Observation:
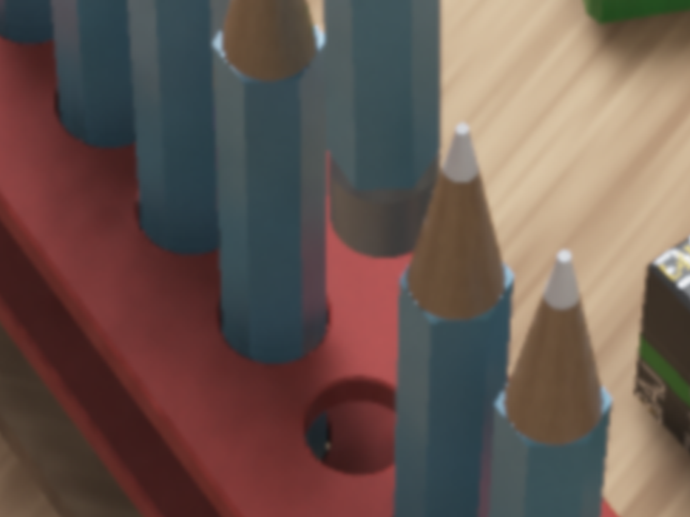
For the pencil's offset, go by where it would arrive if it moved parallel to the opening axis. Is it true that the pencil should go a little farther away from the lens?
No
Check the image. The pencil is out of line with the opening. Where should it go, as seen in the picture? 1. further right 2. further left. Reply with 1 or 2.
2
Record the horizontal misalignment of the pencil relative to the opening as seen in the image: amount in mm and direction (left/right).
1.9 mm right
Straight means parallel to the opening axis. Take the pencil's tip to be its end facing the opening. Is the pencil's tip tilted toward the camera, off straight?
Yes.
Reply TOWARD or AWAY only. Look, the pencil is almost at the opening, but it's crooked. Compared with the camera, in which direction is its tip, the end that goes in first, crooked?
TOWARD
